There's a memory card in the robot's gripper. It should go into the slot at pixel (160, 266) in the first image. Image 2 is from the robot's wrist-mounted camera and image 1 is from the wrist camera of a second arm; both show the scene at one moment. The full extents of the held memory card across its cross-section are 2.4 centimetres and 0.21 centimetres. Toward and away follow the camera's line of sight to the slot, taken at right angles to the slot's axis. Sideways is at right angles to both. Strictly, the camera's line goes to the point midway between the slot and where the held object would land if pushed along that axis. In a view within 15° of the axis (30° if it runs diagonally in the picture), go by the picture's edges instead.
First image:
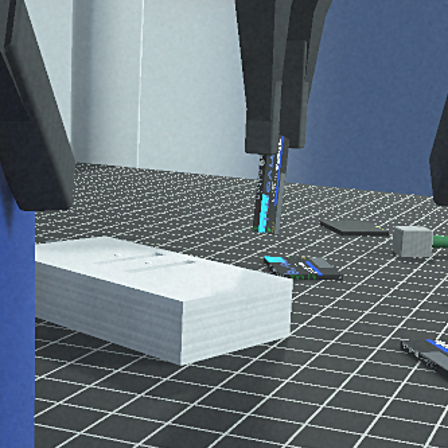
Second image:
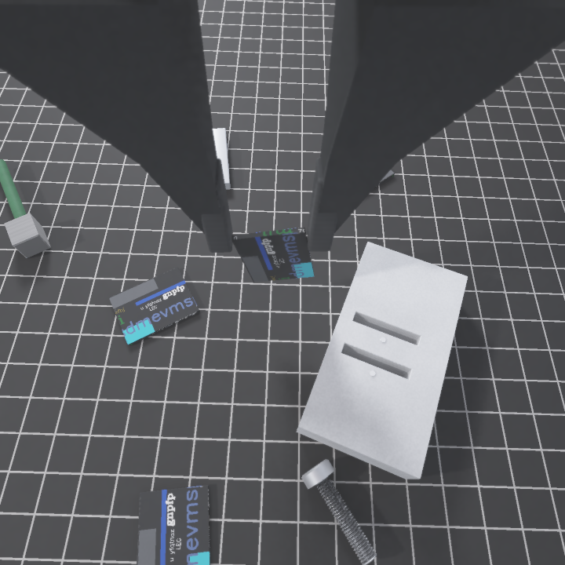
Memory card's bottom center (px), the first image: [266, 233]
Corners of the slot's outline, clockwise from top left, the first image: [121, 270], [187, 259], [197, 262], [131, 272]
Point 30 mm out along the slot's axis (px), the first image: [163, 162]
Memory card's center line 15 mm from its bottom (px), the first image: [271, 186]
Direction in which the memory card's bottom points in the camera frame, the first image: [-0.11, 0.99, 0.04]
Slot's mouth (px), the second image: [386, 328]
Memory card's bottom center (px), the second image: [283, 277]
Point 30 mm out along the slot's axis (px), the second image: [409, 296]
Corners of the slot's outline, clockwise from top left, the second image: [356, 311], [420, 335], [418, 345], [352, 320]
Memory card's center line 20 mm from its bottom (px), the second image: [274, 252]
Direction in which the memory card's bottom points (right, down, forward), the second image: [0.16, 0.43, 0.89]
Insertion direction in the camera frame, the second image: [-0.02, 0.44, 0.90]
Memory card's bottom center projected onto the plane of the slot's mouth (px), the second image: [283, 283]
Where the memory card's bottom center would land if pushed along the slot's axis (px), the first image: [265, 251]
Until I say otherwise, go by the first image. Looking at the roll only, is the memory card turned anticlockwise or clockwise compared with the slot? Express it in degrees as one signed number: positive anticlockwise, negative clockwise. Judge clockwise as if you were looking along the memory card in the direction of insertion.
24
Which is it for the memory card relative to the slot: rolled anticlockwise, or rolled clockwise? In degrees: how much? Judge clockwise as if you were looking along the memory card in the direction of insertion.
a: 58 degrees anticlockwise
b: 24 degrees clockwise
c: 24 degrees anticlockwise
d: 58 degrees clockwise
c
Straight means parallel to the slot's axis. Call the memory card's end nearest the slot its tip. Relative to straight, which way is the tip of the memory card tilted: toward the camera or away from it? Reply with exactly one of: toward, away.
toward
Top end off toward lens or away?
away
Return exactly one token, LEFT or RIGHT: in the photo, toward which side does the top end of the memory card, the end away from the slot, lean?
RIGHT
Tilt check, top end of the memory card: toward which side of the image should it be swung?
Left
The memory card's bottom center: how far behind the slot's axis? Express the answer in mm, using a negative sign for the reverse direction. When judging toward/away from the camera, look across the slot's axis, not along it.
31
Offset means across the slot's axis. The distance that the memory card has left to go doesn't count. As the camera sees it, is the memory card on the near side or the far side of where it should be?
the far side
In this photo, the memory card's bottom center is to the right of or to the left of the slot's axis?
Right
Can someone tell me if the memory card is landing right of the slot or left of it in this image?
It's landing right of it.
